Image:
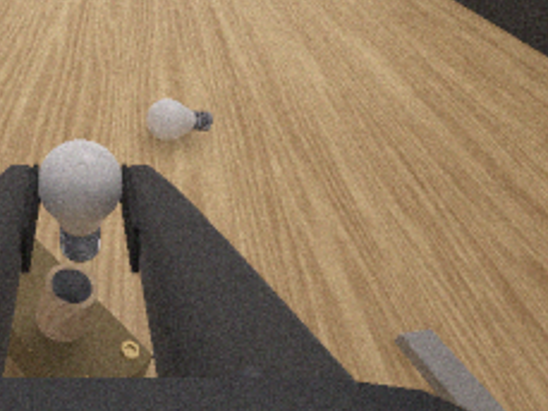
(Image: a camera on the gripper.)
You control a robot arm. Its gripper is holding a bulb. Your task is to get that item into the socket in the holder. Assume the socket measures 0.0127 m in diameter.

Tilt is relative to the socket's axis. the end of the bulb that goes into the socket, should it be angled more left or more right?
left

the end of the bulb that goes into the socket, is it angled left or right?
right

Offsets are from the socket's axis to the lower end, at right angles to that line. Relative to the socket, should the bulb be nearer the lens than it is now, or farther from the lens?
Nearer

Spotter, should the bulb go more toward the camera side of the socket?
Yes

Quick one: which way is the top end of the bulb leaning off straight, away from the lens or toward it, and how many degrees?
Toward the lens, 6°
